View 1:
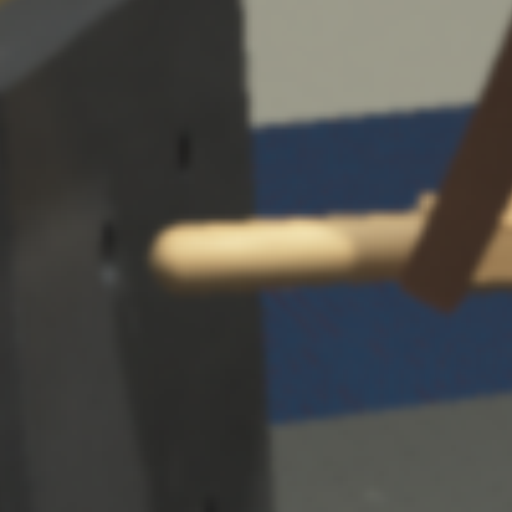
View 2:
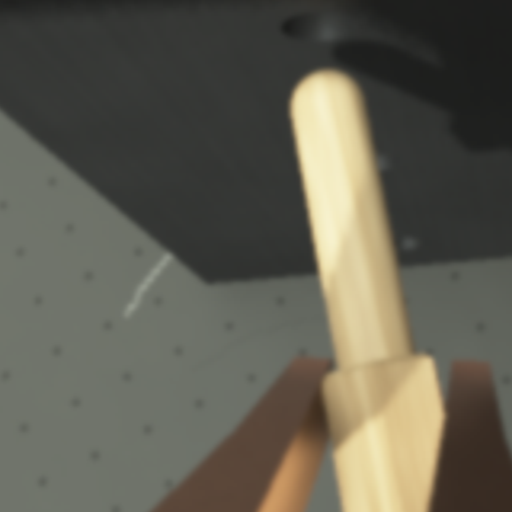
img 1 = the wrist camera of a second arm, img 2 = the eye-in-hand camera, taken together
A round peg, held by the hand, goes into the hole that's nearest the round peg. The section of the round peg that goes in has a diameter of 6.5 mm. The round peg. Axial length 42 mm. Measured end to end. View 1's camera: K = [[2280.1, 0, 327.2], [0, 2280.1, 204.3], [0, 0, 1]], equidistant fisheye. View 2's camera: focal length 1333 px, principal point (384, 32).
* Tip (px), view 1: (151, 263)
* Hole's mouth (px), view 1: (108, 255)
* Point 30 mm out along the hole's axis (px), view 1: (413, 248)
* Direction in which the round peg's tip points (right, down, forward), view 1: [-1.00, 0.06, 0.00]
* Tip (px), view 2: (322, 74)
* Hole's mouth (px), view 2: (319, 26)
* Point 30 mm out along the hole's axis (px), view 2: (337, 363)
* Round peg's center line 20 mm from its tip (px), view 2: (363, 291)
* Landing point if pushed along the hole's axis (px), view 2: (320, 30)
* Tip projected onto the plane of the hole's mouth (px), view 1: (109, 264)

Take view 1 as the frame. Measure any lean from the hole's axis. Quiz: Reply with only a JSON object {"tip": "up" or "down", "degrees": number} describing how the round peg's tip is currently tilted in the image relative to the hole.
{"tip": "down", "degrees": 2.4}

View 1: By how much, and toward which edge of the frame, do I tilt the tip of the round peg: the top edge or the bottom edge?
2.4° toward the top edge

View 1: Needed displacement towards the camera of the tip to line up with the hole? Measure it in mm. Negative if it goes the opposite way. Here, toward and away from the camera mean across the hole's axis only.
0.2

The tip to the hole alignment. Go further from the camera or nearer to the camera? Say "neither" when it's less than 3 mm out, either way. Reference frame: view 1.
neither

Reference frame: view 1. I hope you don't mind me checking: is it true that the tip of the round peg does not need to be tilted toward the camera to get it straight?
Yes

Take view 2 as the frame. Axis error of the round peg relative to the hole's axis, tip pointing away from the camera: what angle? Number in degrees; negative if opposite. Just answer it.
1.5

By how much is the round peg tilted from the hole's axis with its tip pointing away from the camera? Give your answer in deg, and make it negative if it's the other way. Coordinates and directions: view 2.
1.5

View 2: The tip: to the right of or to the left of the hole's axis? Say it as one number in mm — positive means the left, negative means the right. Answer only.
-0.1

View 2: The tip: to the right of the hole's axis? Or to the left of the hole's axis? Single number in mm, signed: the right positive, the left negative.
0.1
